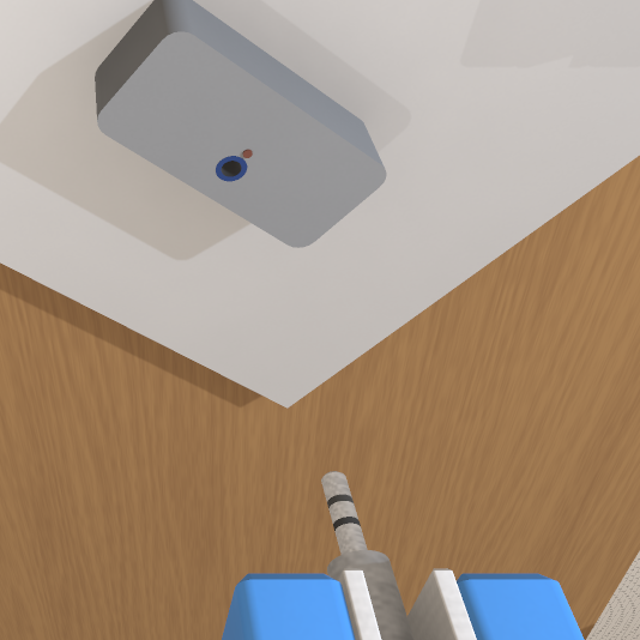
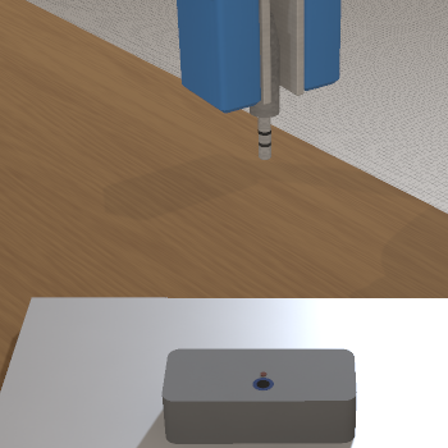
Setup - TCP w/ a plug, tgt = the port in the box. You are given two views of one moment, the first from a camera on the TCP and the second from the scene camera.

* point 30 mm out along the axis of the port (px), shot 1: [254, 264]
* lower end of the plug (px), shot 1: [332, 476]
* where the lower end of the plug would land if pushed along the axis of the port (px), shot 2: [268, 377]
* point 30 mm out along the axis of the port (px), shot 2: [261, 304]
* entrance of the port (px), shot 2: [263, 384]
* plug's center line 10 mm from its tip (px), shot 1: [350, 538]
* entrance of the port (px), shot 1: [231, 168]
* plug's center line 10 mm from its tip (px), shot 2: [264, 125]
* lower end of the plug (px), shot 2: [264, 158]
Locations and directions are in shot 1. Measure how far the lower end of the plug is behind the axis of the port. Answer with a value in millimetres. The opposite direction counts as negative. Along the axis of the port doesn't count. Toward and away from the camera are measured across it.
-0.5
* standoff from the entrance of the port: 77.0 mm
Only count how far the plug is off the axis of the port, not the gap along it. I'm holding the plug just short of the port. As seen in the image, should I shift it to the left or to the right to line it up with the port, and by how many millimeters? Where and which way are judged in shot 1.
To the left, 3.7 mm
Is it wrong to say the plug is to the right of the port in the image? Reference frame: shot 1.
No
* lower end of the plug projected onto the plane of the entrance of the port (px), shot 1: [248, 162]
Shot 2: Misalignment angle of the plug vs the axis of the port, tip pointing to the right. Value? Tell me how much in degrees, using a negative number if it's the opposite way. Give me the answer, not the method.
0
